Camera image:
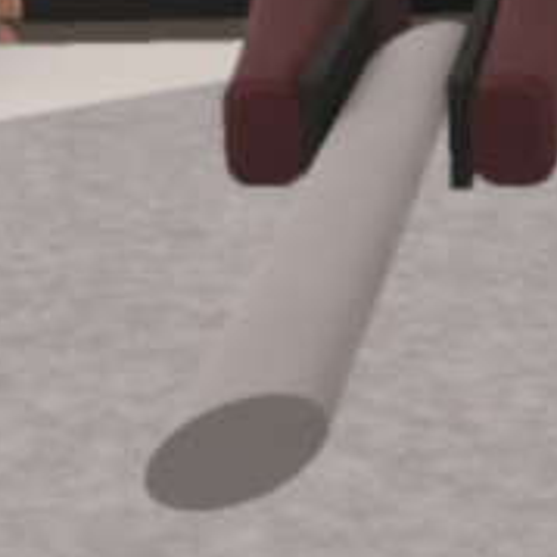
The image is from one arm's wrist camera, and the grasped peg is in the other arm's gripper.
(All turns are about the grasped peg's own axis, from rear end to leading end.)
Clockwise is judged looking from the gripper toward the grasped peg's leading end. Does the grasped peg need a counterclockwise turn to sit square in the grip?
yes
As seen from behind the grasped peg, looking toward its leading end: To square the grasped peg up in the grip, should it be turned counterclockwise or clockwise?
counterclockwise
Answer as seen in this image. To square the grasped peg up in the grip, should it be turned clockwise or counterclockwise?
clockwise
